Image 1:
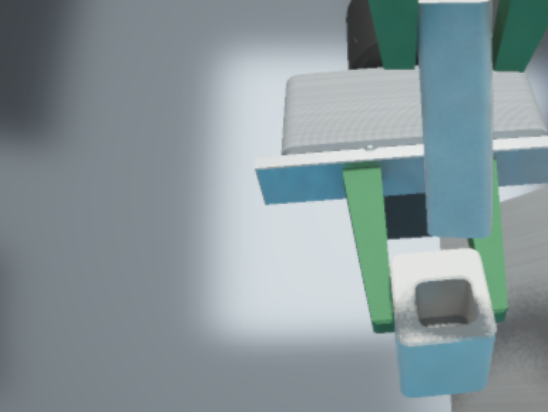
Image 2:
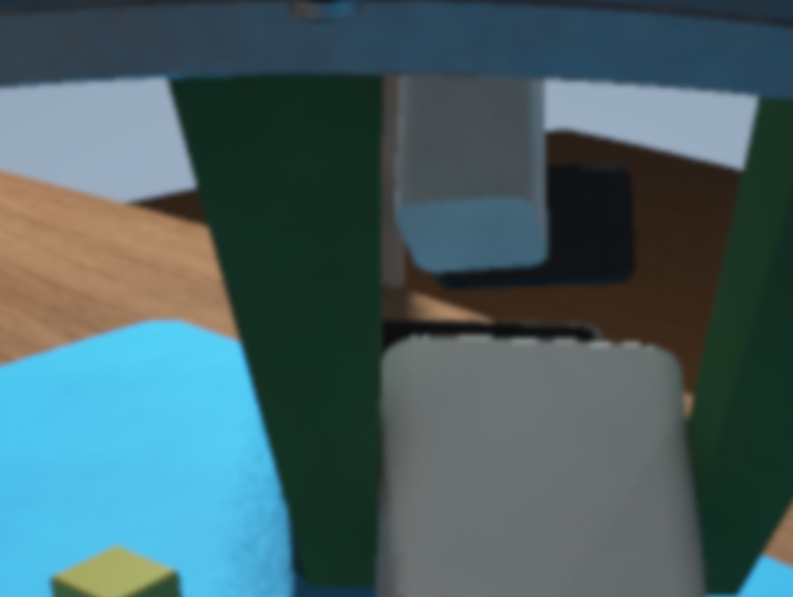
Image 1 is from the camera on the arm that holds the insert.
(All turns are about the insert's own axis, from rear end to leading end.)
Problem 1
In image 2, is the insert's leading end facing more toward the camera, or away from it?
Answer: toward
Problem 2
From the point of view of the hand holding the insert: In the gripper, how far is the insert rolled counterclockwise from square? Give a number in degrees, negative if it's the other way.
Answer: -10
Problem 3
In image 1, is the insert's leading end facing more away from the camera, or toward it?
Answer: away
